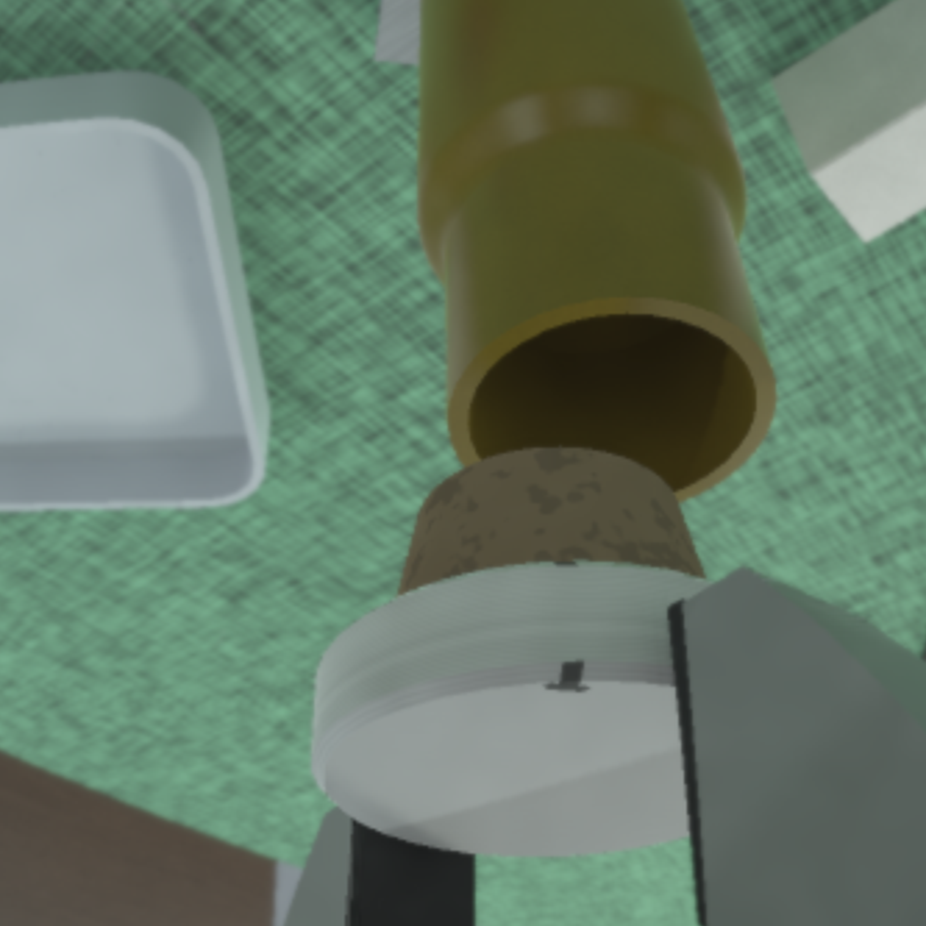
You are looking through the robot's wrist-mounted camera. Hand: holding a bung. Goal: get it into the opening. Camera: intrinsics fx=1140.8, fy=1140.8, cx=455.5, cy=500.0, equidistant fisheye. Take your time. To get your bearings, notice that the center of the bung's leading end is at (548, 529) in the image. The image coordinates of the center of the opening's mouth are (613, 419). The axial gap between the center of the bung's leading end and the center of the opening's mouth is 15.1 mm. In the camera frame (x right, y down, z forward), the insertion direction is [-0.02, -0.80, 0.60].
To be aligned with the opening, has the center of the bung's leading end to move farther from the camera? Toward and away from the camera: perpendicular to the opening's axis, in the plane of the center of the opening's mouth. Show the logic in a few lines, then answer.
Leading end at (548, 529), opening at (613, 419)
Gap along the axis ≈ 15.1 mm
Pushed straight in, it lands at (538, 406)
Its miss has a component of 21.4 px closer to the camera
Scale that way ≈ 6.56 px/mm
Offset = 21.4 / 6.56 = 3.3 mm
Answer: yes
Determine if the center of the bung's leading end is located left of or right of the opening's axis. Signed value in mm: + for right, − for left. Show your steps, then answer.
Leading end at (548, 529), opening at (613, 419)
Gap along the axis ≈ 15.1 mm
Pushed straight in, it lands at (538, 406)
Its miss has a component of 73.1 px left
Scale that way ≈ 9.94 px/mm
Offset = 73.1 / 9.94 = 7.4 mm
Answer: -7.4
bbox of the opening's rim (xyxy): [468, 313, 756, 507]
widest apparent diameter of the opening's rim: 289 px
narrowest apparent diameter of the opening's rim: 190 px
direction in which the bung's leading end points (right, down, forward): [0.00, -0.81, 0.58]
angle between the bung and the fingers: 0°
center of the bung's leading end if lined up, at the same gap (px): (629, 540)
